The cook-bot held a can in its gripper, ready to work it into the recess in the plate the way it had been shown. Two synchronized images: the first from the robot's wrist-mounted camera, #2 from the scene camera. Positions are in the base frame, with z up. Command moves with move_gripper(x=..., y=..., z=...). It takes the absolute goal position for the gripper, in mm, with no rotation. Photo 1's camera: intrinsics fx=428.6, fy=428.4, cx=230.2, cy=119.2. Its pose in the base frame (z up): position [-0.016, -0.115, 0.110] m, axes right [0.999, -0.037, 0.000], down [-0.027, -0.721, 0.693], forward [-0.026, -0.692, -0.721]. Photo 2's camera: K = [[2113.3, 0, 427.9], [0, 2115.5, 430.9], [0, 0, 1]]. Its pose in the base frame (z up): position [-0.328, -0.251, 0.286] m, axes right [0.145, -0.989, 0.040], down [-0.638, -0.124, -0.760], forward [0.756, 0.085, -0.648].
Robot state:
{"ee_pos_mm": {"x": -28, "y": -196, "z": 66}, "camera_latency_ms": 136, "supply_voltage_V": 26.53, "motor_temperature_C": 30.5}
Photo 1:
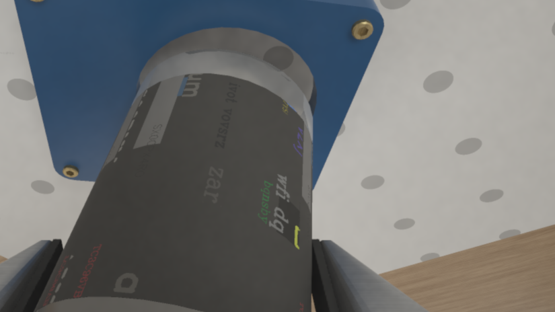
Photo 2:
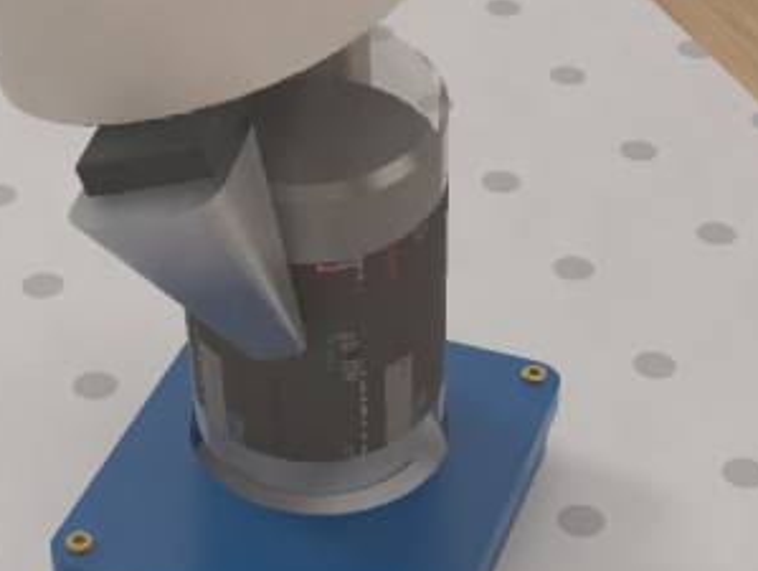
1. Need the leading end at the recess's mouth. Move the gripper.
move_gripper(x=-27, y=-196, z=61)

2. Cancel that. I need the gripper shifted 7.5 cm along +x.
move_gripper(x=47, y=-196, z=66)

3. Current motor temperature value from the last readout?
30.5 C
